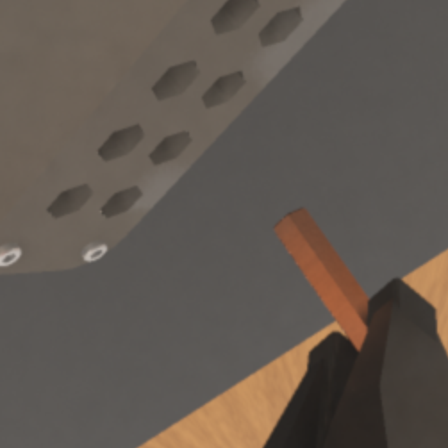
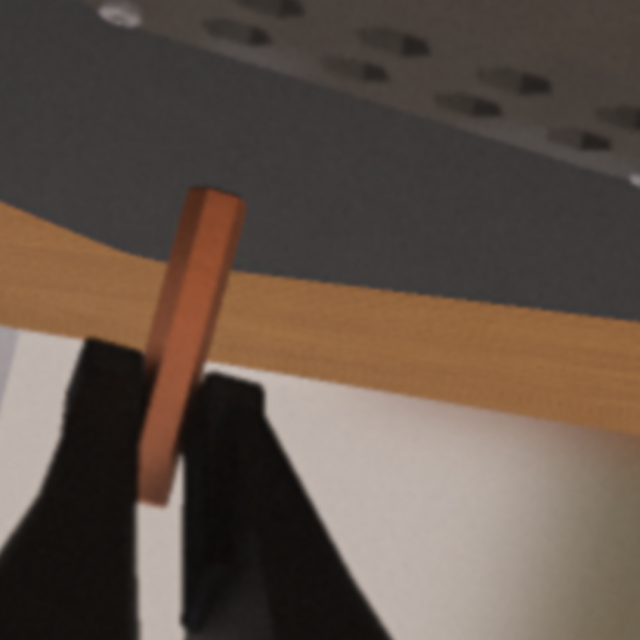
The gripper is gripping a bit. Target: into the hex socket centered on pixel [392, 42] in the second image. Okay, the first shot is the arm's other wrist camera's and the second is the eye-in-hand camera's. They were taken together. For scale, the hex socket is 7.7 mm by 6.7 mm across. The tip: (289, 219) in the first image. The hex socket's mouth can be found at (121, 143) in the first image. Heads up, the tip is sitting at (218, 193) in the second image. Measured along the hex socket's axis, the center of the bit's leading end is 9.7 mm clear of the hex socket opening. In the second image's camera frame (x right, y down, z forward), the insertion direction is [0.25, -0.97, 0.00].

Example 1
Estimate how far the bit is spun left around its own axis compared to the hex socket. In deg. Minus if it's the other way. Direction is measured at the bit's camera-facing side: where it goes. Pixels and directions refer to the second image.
1.2
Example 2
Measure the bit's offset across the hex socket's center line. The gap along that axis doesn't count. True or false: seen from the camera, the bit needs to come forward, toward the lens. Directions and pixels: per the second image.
True
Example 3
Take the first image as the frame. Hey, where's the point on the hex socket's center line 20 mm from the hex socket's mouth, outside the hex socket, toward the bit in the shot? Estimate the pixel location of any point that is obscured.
(201, 260)
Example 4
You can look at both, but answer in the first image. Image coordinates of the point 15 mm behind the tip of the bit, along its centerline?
(338, 290)
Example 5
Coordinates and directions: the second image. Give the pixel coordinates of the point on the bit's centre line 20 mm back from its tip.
(174, 360)
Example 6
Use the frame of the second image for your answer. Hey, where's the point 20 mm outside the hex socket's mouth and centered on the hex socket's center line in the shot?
(338, 257)
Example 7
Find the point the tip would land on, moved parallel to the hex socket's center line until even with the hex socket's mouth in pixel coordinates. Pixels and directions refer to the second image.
(239, 112)
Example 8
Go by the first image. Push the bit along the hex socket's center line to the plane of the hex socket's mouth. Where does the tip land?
(257, 174)
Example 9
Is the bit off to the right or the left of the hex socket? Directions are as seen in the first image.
It's off to the right.
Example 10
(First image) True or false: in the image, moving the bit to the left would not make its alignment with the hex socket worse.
True
